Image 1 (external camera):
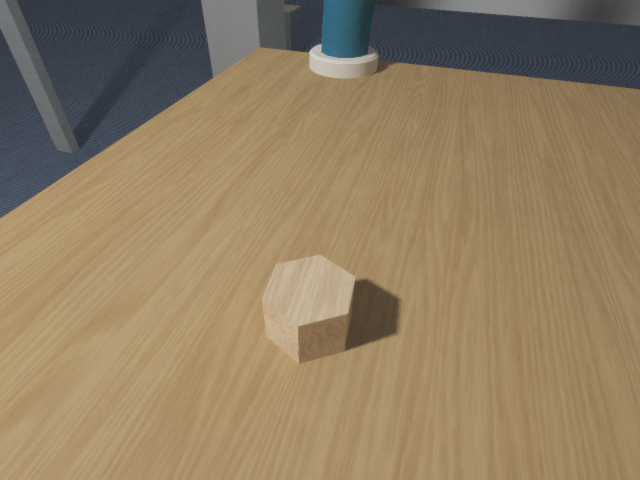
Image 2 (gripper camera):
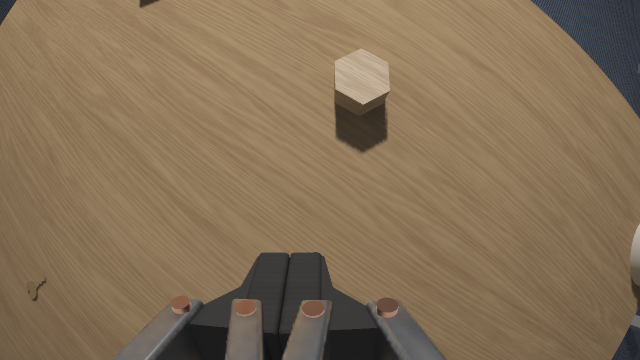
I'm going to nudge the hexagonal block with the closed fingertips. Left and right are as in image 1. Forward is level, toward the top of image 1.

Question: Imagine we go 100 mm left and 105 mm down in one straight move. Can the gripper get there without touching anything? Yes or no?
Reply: Yes
